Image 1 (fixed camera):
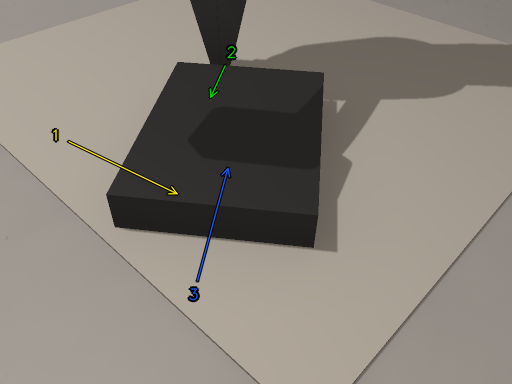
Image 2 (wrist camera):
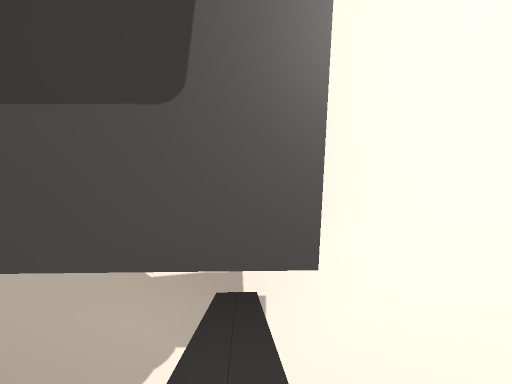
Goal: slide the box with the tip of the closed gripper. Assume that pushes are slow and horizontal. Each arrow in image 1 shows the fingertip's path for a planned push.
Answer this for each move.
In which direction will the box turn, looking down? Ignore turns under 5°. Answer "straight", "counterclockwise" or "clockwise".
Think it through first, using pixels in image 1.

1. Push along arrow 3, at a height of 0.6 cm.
Center of mass: [234, 139]
Path: [197, 280] to [227, 168]
The line of the push goes through the center of mass.
That leaves almost no lever to turn it.
Answer: straight
